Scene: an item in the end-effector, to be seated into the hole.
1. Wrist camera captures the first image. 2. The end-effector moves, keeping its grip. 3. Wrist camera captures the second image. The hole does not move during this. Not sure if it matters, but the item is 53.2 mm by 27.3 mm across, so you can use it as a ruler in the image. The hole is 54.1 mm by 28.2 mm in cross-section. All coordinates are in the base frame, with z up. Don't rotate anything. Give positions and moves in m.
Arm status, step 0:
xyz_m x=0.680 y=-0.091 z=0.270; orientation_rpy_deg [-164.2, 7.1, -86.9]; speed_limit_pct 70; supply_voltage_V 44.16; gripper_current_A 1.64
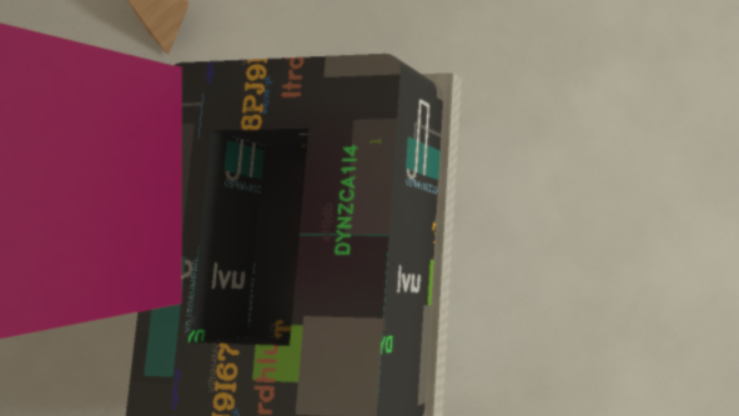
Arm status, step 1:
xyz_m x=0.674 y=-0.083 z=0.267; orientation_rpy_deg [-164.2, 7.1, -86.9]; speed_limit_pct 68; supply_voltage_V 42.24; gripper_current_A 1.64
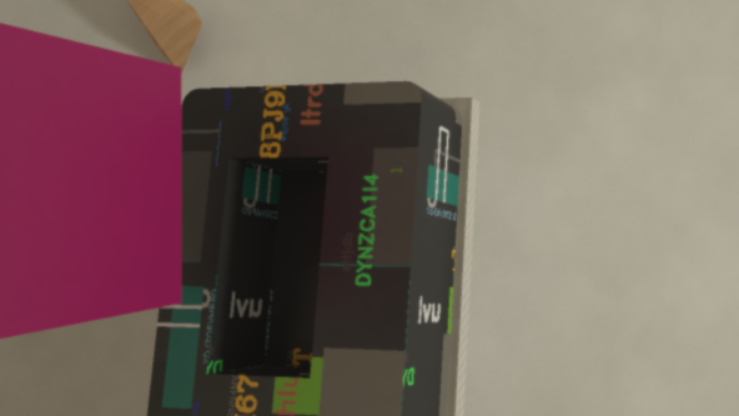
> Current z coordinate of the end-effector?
0.267 m

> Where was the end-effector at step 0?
x=0.680 y=-0.091 z=0.270

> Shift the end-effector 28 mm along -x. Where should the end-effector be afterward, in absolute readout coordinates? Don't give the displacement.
x=0.646 y=-0.083 z=0.267
